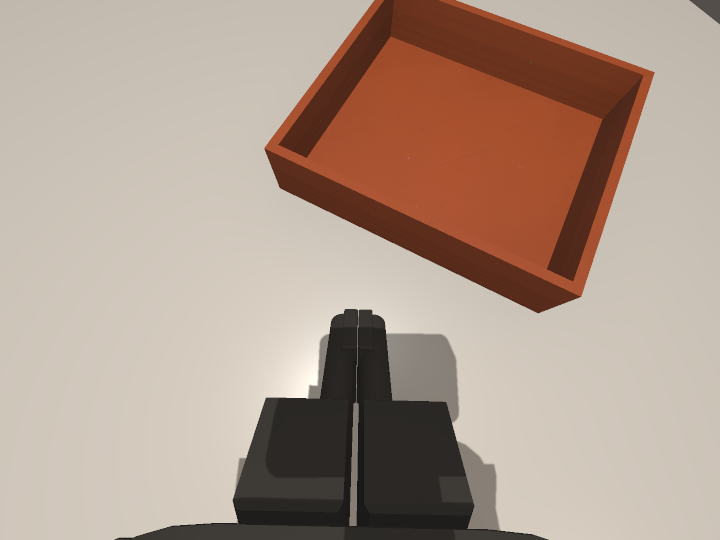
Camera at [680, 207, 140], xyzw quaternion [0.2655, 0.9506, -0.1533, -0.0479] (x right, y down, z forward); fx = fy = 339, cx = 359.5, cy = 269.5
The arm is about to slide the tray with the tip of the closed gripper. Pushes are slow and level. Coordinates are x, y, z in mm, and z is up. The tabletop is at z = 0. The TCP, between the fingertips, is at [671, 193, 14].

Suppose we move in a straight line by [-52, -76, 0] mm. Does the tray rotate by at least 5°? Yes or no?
Yes

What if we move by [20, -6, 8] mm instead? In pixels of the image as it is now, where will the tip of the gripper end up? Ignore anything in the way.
[297, 349]

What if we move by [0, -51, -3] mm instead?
[293, 230]

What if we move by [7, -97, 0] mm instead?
[229, 153]
